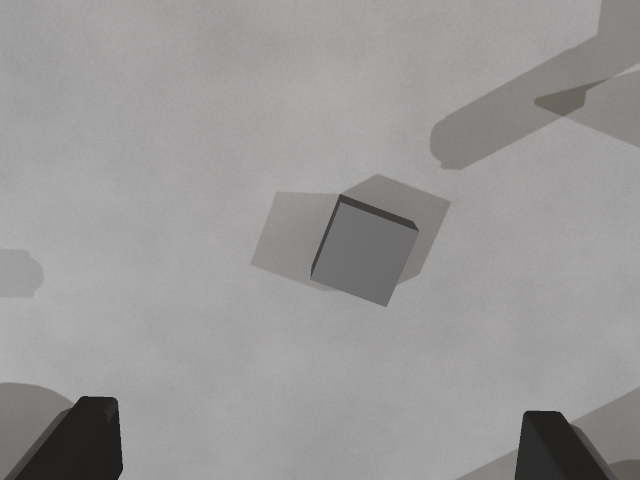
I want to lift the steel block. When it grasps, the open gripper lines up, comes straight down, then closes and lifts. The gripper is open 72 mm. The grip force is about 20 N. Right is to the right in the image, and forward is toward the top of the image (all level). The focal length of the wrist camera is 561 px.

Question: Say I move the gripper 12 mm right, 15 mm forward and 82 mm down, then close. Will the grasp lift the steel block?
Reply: Yes

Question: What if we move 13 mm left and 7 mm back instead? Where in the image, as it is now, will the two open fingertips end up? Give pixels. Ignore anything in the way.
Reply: [56, 465] and [444, 478]

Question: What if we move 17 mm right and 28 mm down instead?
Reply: [239, 362] and [552, 372]

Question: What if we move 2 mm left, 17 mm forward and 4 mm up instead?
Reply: [91, 357] and [521, 371]

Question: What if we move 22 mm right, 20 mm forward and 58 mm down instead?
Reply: [271, 244] and [536, 251]

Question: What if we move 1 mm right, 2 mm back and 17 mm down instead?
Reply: [157, 397] and [496, 408]
